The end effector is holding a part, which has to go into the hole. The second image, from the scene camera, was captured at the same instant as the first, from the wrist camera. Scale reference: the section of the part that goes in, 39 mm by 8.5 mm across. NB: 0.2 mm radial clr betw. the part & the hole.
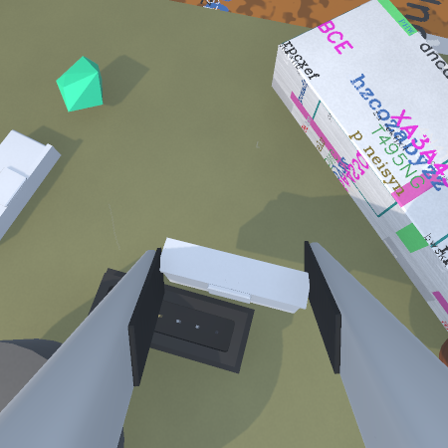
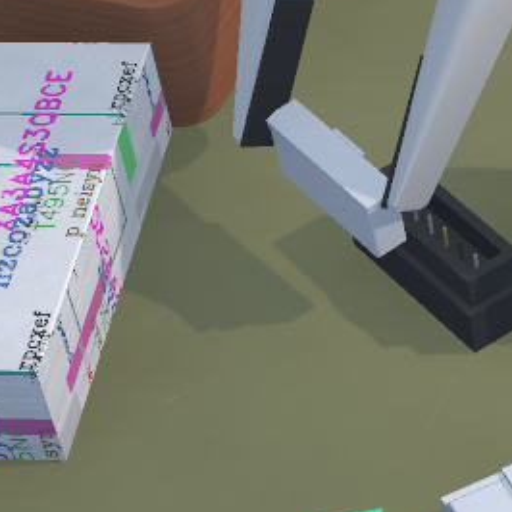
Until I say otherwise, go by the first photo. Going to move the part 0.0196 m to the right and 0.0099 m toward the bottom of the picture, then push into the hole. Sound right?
No. That move goes the wrong way. Tilt the part's back end 4.1° toward the bottom of the picture, pivoting on its leading end. Move the part 0.0196 m to the left and 0.0099 m toward the bottom of the picture. Then guide it straight in.
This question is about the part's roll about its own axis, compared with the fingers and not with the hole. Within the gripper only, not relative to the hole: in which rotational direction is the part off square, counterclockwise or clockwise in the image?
Clockwise
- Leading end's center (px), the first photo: [234, 283]
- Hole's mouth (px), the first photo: [167, 318]
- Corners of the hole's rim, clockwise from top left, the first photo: [110, 284], [235, 321], [227, 353], [98, 315]
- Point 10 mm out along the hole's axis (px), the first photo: [162, 317]
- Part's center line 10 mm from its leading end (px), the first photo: [234, 276]
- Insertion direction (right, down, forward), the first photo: [-0.05, 0.38, 0.92]
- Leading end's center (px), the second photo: [343, 205]
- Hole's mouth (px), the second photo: [436, 217]
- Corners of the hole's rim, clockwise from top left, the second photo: [371, 183], [402, 166], [502, 251], [471, 270]
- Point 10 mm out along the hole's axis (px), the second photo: [431, 185]
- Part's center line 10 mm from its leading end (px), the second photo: [335, 175]
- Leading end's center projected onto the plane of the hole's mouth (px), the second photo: [344, 210]
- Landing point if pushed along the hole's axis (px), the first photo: [234, 283]
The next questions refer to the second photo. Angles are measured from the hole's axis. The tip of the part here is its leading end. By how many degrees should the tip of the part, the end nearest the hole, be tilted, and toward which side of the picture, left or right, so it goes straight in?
2.2° to the left
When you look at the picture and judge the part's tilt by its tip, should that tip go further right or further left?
The tip should go further left.
